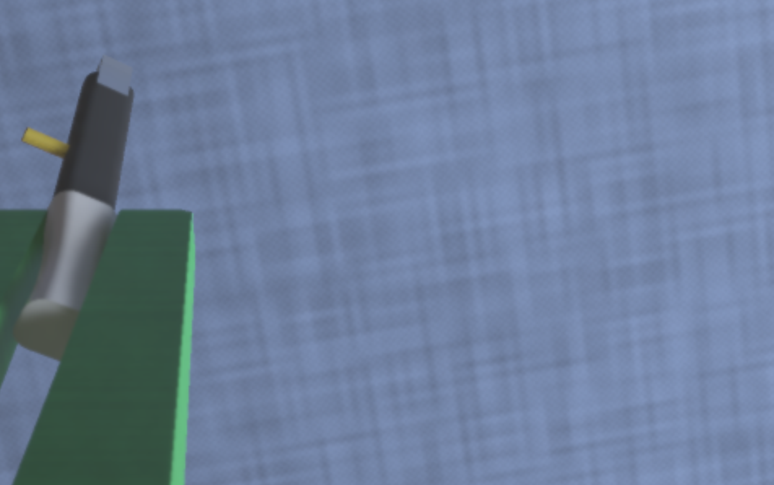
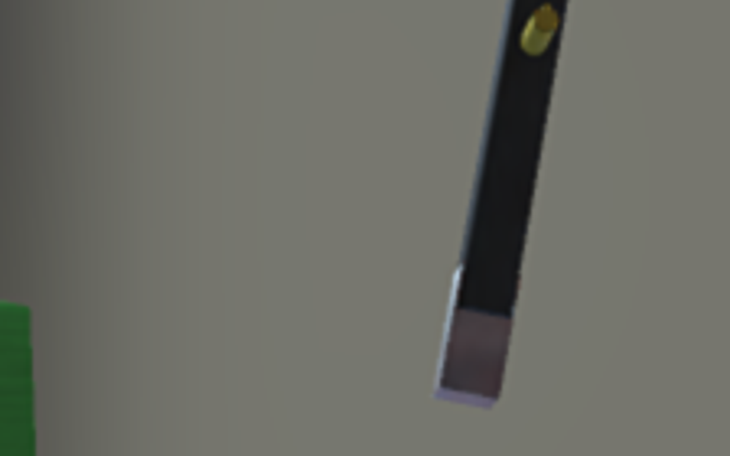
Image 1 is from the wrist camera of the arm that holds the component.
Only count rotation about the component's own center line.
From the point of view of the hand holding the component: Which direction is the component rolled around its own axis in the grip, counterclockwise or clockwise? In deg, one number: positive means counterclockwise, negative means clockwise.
-30

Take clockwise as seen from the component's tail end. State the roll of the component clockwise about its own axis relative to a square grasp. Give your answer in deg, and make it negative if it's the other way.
30
